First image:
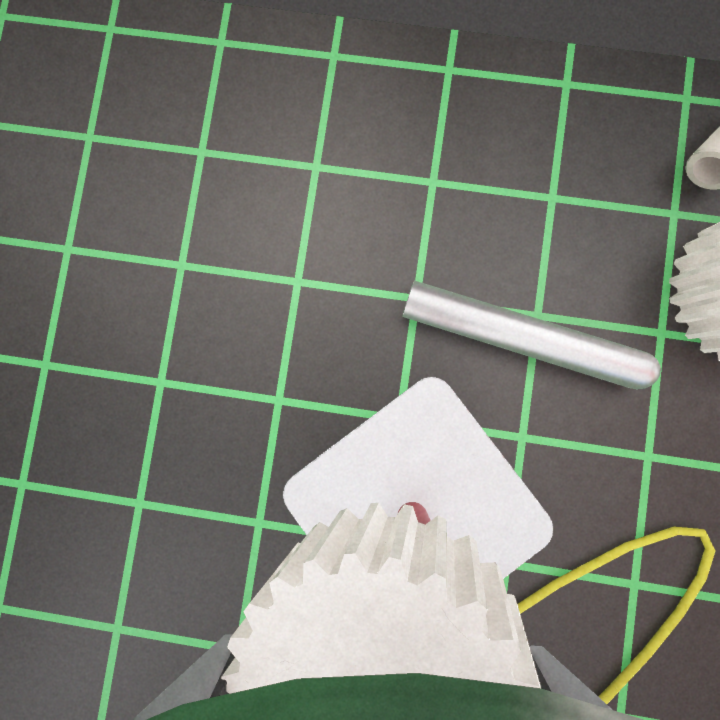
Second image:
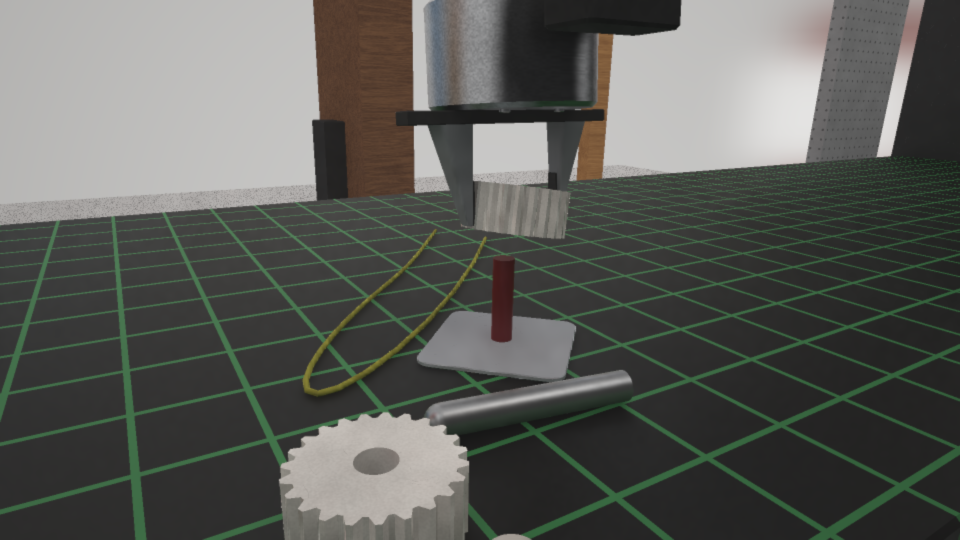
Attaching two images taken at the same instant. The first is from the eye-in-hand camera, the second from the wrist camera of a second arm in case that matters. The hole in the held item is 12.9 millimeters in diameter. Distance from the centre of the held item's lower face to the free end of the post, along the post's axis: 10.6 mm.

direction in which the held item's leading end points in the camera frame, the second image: [-0.12, 0.99, 0.12]
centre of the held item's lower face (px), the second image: [512, 231]
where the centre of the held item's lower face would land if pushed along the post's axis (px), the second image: [511, 252]
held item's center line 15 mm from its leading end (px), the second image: [515, 201]
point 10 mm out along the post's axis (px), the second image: [504, 237]
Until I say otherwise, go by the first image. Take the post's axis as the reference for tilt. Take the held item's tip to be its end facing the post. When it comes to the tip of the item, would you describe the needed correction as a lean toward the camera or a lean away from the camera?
Away
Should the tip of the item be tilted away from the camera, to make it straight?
Yes
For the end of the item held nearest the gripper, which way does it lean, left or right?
left
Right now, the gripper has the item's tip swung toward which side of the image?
Right
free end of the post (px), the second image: [504, 258]
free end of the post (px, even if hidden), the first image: [430, 576]
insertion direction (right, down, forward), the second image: [-0.02, 0.96, 0.29]
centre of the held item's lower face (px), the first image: [391, 626]
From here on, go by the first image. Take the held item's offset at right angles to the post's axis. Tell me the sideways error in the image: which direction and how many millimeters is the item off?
Left, 10.6 mm
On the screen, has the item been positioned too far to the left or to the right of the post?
It has been positioned too far to the left.
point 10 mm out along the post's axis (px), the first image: [438, 598]
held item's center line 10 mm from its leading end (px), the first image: [384, 662]
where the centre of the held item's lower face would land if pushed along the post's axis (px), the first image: [389, 599]
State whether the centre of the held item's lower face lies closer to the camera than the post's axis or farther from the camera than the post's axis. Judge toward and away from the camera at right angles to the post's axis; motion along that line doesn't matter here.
farther
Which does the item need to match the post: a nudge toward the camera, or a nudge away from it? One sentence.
It needs a nudge toward the camera.
